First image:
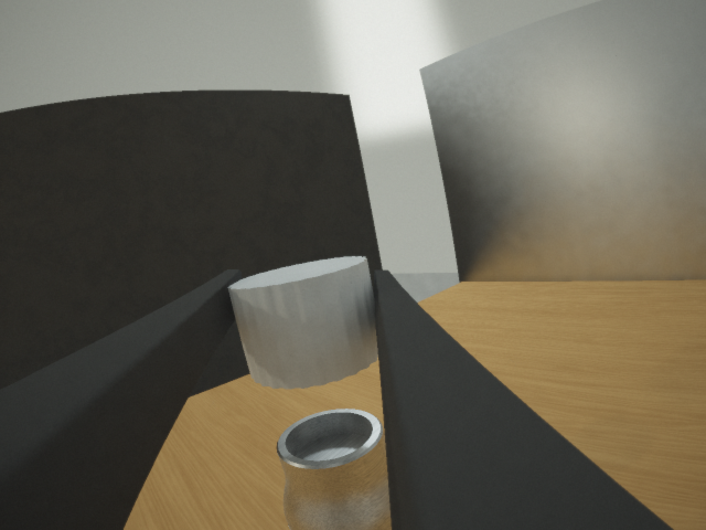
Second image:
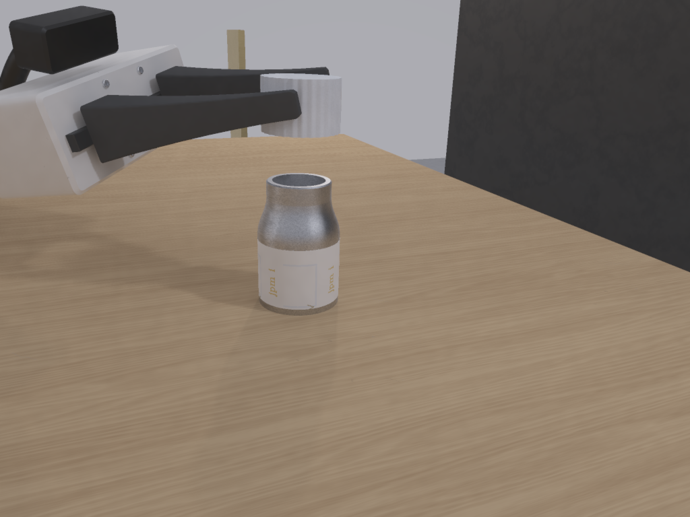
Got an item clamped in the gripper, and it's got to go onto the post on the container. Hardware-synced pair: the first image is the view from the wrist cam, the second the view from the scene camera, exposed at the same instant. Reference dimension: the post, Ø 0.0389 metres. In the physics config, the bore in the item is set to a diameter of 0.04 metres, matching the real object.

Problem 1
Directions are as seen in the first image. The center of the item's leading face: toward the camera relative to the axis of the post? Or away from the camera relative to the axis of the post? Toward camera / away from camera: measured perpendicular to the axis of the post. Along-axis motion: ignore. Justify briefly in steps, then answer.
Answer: The first image: lower end at (316, 358), post at (328, 434)
The second image: lower end at (301, 131), post at (299, 179)
Let g be the gap along the axis, d the offset away from the first image's camera, and s the offset to the right in the first image
s ≈ 2.3 mm
In the first image it looks 25.5 mm out along the axis: 0.86 g + 0.52 d = 25.5
In the second image it looks 1.0 mm across the axis (right is positive): 0.98 d - 0.19 s = 1.0
Solving: g = 28.8 mm, d = 1.5 mm
=> away
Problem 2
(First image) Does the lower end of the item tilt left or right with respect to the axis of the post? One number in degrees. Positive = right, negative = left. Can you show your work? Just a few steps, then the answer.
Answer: Lower end at (316, 358)
30 mm back along its center line: (297, 271)
If it were straight, that would be at (297, 271)
The difference has a component of 0.0 px left
At about 3.12 px/mm, that's 0.0 / 3.12 = 0.0 mm
Its top leans asin(0.0 / 30) = 0° that way
=> 0
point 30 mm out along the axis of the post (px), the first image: (309, 358)
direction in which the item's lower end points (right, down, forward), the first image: [0.18, 0.98, 0.12]
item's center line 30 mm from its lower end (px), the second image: (301, 76)
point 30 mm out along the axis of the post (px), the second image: (299, 128)
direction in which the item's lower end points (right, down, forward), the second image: [-0.03, 0.93, 0.36]
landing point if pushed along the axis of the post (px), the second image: (300, 180)
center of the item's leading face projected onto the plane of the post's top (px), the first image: (334, 431)
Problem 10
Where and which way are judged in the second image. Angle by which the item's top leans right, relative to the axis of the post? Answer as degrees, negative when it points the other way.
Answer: 0
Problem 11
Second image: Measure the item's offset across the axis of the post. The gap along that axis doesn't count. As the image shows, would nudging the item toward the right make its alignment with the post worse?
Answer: Yes
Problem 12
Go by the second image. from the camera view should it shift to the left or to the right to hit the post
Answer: to the left
